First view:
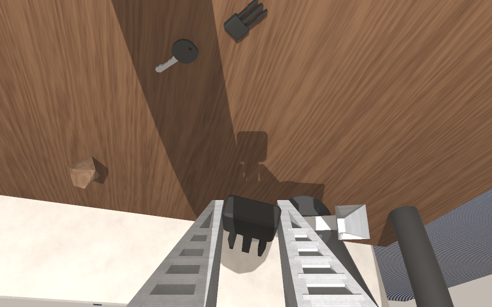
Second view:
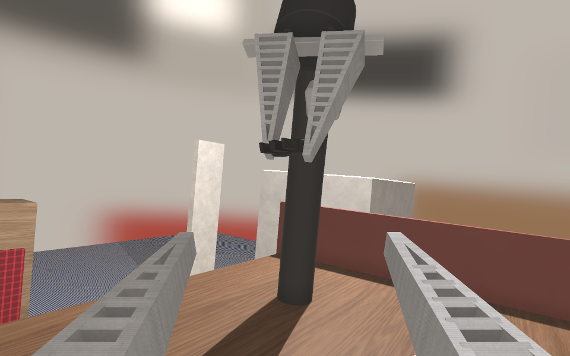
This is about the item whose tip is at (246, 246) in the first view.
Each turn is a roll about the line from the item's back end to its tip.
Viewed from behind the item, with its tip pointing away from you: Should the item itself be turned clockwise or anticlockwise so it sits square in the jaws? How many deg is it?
Anticlockwise, 14°

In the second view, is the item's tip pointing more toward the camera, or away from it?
Toward

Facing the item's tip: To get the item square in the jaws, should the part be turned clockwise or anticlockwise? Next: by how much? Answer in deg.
Clockwise, 14°

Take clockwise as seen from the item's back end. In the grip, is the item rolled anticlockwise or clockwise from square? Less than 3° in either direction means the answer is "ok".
Clockwise

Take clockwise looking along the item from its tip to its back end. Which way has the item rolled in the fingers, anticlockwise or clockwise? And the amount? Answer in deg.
Anticlockwise, 14°
